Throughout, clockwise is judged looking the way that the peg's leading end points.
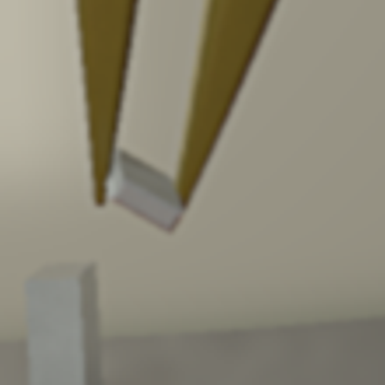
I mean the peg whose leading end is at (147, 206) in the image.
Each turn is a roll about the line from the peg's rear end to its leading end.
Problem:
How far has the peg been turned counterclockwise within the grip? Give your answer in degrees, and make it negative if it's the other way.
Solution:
+22.6

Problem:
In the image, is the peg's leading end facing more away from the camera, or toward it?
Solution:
Toward

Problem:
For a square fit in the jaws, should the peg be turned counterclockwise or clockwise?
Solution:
Clockwise
